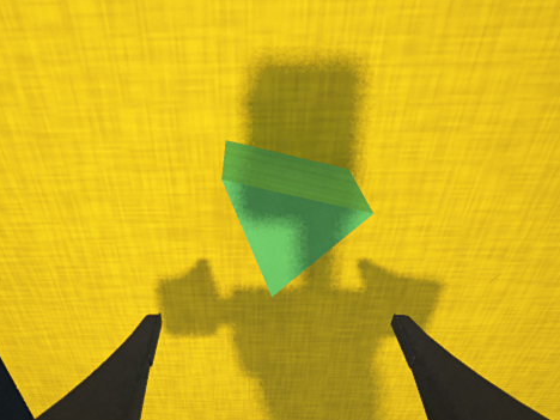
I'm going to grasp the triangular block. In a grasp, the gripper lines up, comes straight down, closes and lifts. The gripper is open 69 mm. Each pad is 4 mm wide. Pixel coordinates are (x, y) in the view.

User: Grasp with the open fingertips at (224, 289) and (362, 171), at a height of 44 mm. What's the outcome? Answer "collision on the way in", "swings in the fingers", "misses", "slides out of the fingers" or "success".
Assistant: misses
